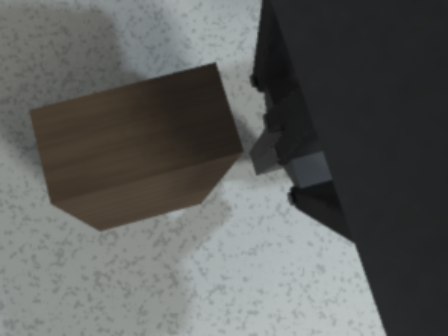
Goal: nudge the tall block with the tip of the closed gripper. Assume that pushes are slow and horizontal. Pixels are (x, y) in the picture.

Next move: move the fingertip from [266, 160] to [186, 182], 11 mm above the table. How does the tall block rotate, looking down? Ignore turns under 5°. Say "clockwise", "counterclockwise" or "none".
none
